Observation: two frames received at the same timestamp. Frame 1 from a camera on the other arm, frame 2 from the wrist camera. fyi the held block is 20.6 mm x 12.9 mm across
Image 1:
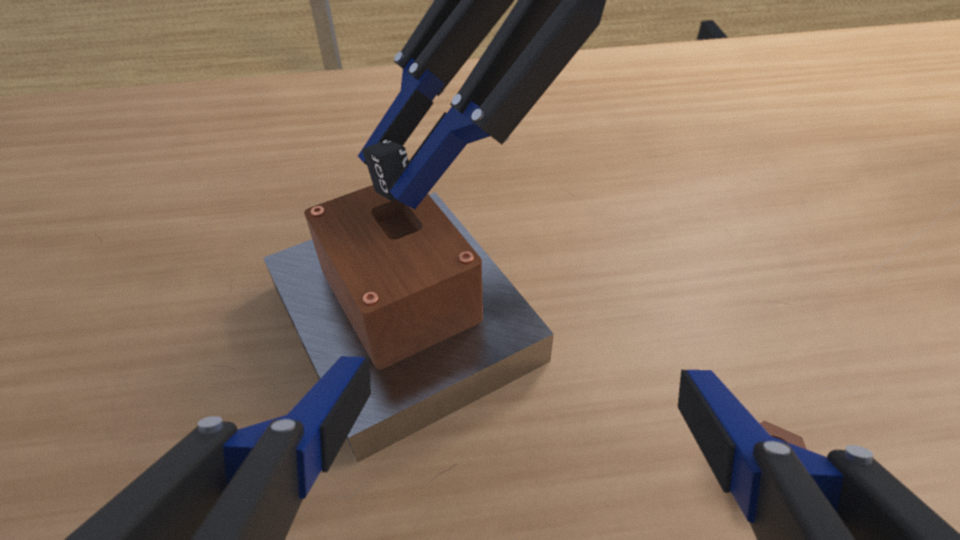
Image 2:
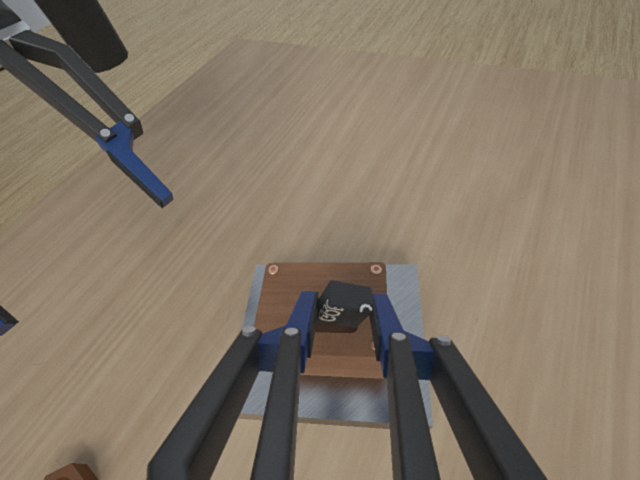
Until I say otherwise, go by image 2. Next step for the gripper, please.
Tilt the held block's tail end 21.9 degrees left and 6.4 degrees away from the camera, pivoting on its bottom. Shift the held block 2 mm left and 3 mm away from the camera. Then slide it straight in.
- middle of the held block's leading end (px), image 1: x=396, y=192
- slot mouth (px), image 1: x=396, y=218
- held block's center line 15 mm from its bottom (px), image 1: x=386, y=159
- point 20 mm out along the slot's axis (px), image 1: x=390, y=183
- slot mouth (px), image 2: x=334, y=317
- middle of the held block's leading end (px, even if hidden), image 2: x=337, y=312
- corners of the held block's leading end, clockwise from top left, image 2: x=319, y=299, x=355, y=305, x=355, y=326, x=318, y=320
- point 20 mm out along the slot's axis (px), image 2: x=330, y=300
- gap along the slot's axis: 12 mm
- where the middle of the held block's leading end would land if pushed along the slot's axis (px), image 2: x=339, y=322
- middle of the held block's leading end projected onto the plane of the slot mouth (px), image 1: x=399, y=213

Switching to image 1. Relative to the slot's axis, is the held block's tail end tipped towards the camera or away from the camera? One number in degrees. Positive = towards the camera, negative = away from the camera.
-21.6
